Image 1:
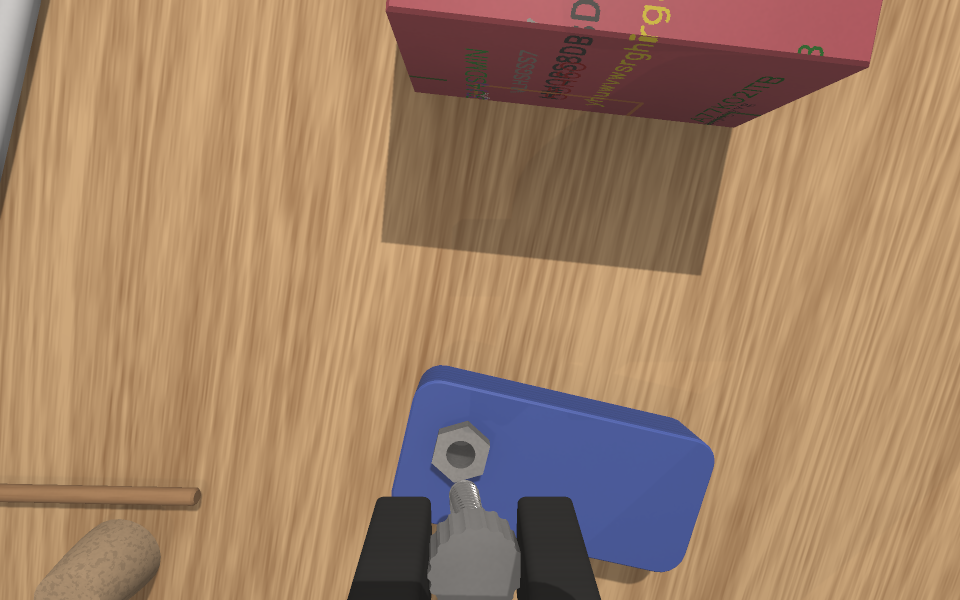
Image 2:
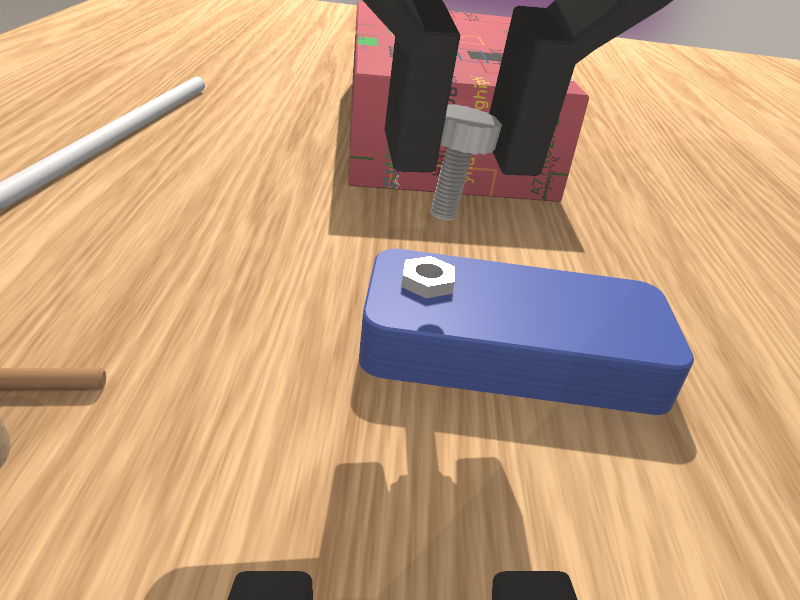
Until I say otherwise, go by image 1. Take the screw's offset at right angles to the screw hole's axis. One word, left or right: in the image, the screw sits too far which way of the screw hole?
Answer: right
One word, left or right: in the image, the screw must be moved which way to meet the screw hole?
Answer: left
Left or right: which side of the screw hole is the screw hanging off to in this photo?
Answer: right
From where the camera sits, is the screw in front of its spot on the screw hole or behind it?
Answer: behind
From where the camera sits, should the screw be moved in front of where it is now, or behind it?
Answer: in front
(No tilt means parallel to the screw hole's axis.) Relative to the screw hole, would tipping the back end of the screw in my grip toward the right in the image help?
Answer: No
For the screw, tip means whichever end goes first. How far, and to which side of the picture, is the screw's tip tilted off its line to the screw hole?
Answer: 5° to the left
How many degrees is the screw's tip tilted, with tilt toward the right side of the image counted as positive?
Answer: -5°
